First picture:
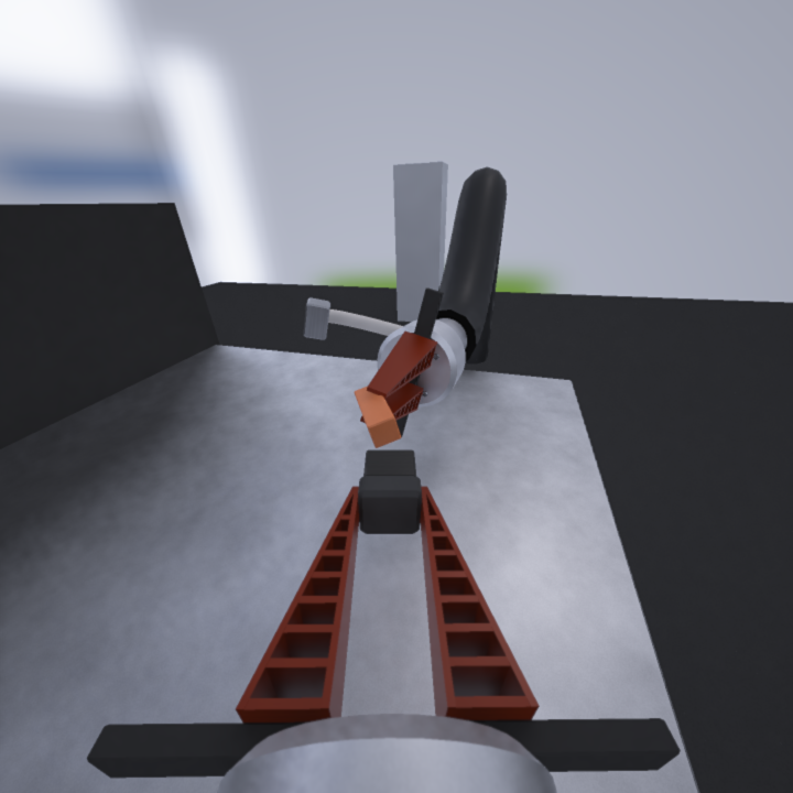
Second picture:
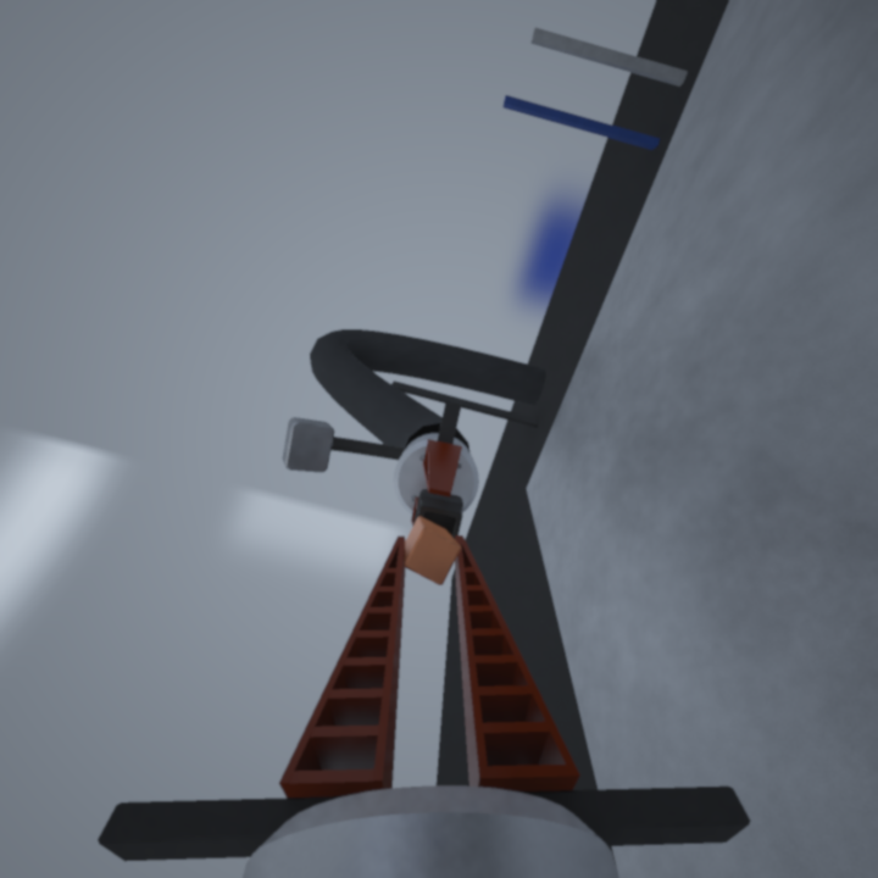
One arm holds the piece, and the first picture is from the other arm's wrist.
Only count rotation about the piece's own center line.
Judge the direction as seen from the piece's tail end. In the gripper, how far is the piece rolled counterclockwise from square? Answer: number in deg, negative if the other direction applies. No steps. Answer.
-28.0

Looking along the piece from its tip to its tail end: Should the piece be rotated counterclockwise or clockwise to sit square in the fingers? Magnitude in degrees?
Clockwise, 28.0°

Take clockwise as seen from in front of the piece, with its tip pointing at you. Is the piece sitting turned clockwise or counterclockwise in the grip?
Counterclockwise
